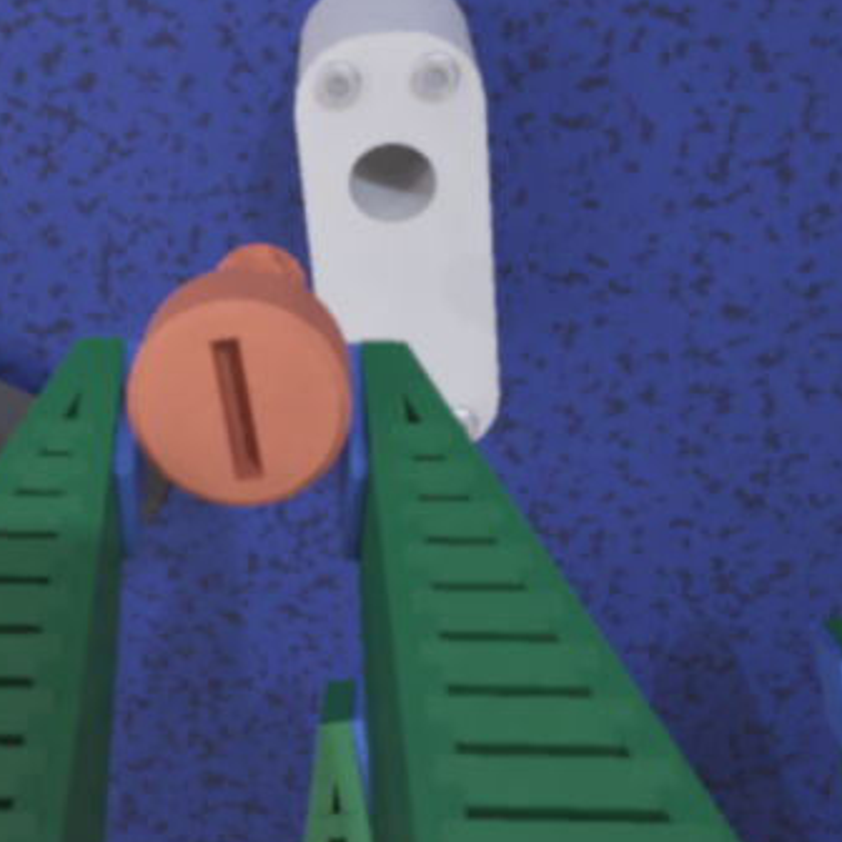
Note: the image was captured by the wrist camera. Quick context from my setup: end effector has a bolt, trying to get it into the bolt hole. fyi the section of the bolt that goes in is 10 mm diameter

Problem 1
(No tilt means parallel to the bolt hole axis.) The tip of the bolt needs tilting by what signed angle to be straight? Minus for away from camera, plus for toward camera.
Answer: +10°
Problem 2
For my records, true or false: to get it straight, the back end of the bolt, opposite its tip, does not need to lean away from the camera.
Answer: False
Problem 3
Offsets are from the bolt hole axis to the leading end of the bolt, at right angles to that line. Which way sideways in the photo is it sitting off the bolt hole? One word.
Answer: left
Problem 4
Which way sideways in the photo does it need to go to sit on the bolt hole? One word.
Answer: right
